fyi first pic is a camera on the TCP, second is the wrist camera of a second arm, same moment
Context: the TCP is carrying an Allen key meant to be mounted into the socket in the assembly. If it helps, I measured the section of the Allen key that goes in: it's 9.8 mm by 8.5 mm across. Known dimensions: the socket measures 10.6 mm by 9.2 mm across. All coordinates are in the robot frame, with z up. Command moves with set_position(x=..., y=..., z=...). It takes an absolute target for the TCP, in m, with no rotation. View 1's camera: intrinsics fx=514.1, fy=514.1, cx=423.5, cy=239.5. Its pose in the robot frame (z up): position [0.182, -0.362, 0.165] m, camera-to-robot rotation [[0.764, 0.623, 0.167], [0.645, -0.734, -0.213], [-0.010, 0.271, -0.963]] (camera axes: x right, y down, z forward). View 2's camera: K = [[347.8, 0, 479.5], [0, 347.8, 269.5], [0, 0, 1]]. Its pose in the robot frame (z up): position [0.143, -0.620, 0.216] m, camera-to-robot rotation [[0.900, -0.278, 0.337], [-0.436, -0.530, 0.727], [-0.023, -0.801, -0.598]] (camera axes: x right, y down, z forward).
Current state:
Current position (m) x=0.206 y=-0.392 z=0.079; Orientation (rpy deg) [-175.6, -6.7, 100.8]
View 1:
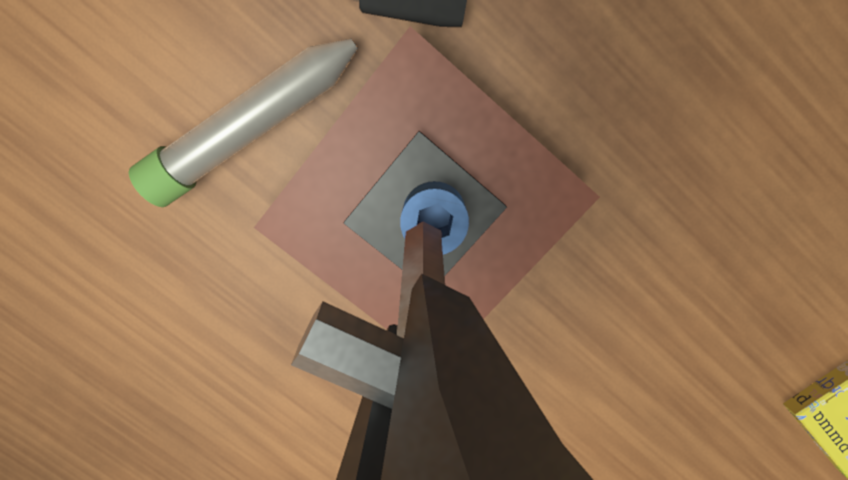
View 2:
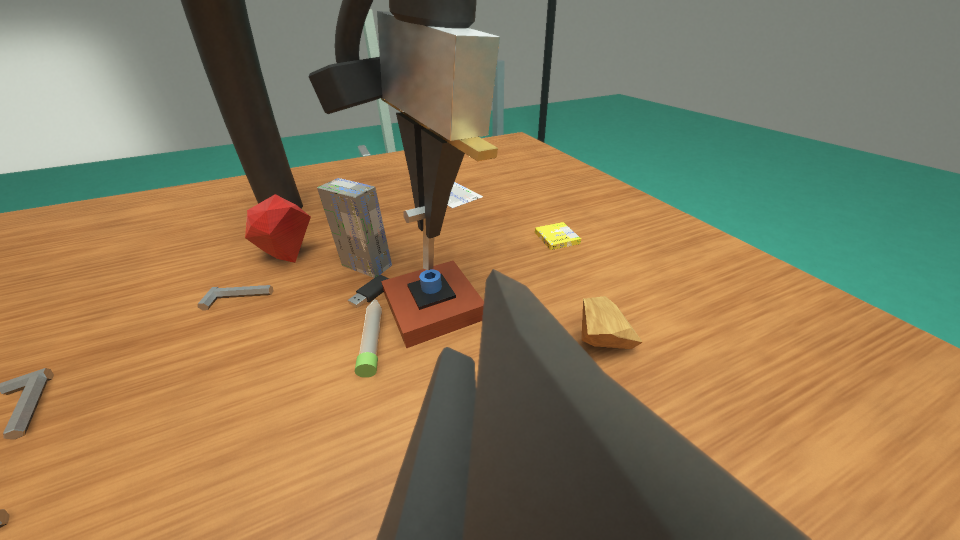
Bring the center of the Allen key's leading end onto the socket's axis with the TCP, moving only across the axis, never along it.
set_position(x=0.207, y=-0.389, z=0.079)
